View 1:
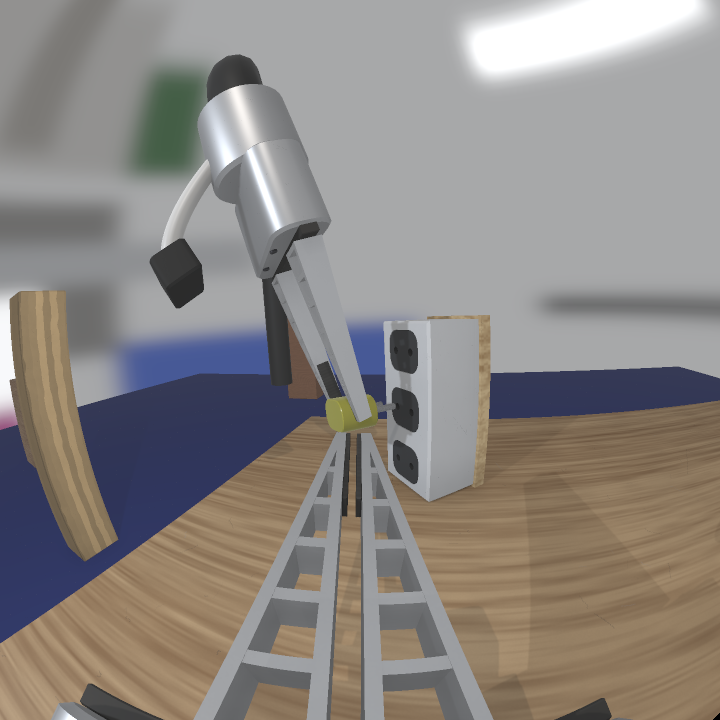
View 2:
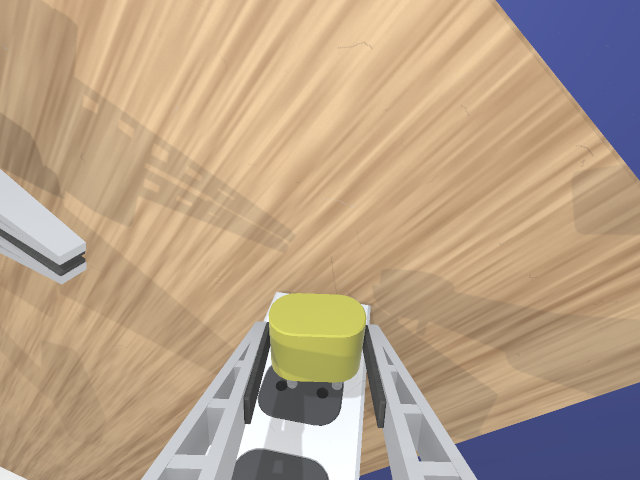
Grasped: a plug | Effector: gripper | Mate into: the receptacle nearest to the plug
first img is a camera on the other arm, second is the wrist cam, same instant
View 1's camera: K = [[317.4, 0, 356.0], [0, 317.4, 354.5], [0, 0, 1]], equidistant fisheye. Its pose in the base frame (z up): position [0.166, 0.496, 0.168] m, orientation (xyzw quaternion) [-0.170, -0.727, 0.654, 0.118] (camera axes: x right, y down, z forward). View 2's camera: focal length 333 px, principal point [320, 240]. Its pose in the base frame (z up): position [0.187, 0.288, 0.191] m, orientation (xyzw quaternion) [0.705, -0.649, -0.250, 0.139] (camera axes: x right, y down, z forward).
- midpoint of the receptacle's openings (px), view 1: [404, 409]
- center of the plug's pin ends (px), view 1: [388, 405]
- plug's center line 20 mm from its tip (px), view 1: [363, 410]
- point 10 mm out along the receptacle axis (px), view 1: [392, 411]
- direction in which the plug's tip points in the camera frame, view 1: [0.91, -0.11, 0.39]
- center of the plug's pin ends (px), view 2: [314, 385]
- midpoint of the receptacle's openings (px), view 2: [301, 389]
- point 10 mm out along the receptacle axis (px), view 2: [301, 375]
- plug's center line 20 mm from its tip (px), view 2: [315, 353]
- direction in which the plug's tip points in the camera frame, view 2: [-0.04, 0.85, 0.52]
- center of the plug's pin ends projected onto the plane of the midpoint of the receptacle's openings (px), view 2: [314, 398]
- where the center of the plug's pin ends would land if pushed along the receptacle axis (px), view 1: [399, 402]

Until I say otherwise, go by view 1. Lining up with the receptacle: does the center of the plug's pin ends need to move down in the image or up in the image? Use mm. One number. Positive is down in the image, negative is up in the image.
5.4

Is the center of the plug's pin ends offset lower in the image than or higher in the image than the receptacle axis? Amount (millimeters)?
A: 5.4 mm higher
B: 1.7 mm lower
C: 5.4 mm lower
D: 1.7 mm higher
A

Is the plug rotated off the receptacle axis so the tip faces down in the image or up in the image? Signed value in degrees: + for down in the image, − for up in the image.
-1

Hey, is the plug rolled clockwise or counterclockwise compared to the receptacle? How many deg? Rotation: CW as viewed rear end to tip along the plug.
9° counterclockwise

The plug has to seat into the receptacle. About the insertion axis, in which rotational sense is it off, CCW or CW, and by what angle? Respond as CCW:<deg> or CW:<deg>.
CCW:9

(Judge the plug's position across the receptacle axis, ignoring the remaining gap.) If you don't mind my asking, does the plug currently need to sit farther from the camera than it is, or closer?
closer

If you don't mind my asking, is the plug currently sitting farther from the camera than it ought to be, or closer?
farther
